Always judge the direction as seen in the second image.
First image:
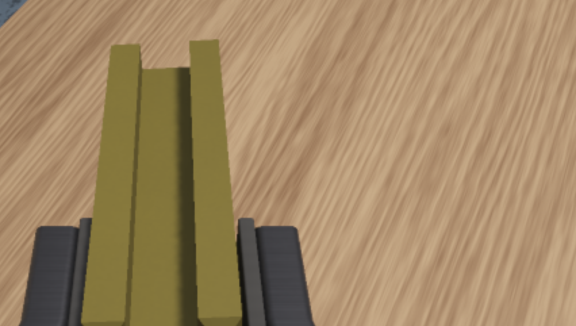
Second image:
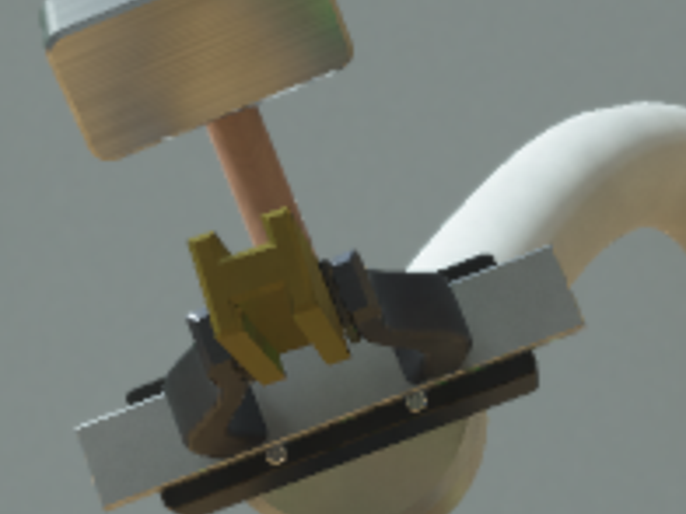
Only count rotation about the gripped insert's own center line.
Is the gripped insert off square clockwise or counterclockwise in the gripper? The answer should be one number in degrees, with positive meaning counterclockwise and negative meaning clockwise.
-4
